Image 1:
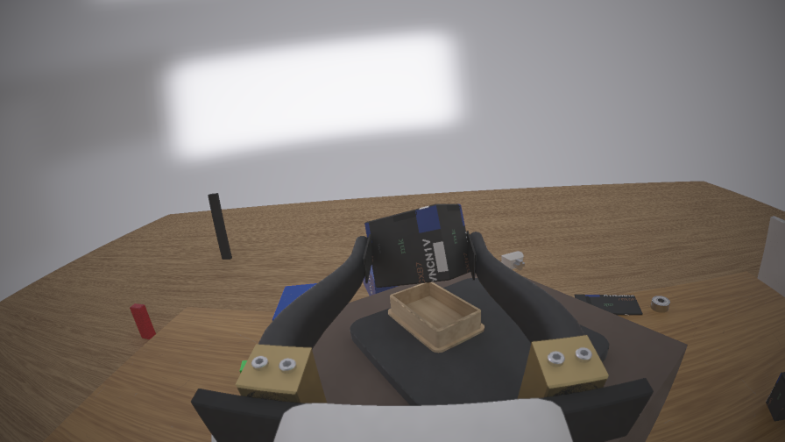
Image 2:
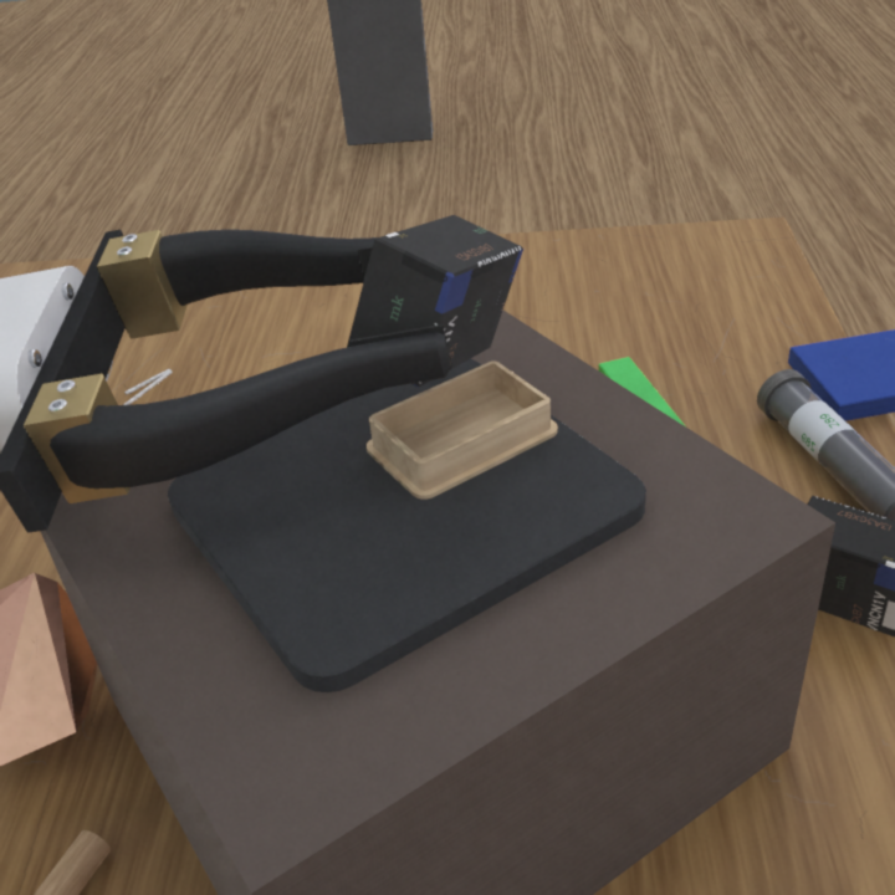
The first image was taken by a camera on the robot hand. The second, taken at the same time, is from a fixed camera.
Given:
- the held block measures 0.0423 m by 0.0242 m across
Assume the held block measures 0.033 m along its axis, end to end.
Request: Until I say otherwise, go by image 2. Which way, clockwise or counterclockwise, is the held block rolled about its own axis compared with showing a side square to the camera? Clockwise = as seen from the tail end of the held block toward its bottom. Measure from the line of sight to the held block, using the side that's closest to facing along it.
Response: clockwise

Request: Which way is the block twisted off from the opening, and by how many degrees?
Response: Counterclockwise, 25°

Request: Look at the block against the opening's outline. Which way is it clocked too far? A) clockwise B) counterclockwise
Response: B

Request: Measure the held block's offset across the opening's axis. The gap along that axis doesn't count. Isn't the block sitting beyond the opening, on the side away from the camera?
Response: Yes

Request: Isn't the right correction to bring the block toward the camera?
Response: Yes
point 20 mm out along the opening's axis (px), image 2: [454, 350]
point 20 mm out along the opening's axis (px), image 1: [431, 268]

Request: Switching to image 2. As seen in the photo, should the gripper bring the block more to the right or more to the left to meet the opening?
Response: It should bring it more to the right.
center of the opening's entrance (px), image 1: [433, 302]
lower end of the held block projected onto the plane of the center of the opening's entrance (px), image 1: [426, 312]
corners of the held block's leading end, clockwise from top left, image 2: [349, 350], [423, 316], [486, 349], [418, 387]

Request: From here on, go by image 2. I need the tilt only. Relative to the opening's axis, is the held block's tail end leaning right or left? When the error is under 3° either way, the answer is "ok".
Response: right

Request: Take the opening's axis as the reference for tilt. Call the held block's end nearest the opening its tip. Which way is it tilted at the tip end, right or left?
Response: left
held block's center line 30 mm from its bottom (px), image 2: [449, 253]
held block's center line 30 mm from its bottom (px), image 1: [413, 219]
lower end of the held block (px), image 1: [424, 280]
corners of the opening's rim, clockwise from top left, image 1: [392, 295], [429, 281], [478, 310], [437, 328]

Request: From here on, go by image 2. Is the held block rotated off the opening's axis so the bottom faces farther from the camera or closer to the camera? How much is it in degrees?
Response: closer, 6°

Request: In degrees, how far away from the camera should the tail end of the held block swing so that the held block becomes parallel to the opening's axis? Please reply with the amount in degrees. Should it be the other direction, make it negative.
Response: -6

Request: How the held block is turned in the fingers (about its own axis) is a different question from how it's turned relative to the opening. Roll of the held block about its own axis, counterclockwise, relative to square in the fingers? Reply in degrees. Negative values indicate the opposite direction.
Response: -34
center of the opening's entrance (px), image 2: [459, 408]
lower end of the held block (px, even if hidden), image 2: [421, 349]
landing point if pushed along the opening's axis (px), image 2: [426, 402]

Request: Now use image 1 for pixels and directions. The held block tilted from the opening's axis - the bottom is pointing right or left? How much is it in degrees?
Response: right, 7°

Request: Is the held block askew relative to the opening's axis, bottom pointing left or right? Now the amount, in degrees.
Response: right, 7°
